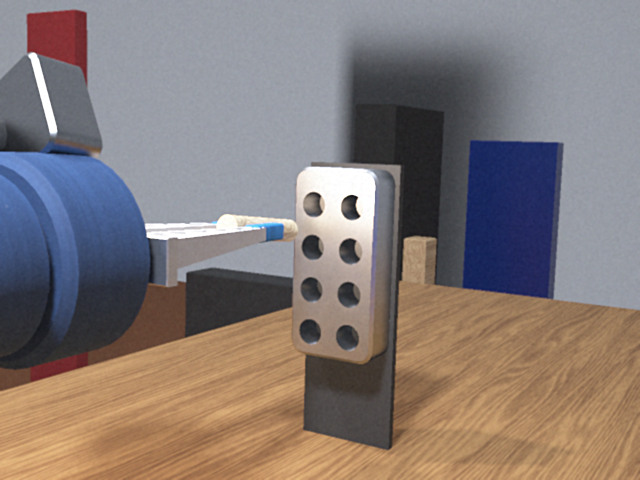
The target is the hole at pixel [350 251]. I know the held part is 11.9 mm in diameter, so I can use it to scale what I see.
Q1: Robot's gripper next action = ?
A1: Swing the held part's back end 6° toward the bottom of the picture, pivoting on its tip. Move the held part 16.5 mm toward the bottom of the picture and 30.2 mm toward the viewer. Then guide it straight in.
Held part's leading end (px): (288, 230)
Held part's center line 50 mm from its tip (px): (234, 227)
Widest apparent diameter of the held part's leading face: 22 px
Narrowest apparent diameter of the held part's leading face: 18 px
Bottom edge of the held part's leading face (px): (289, 241)
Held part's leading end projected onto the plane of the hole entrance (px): (298, 229)
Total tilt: 6°
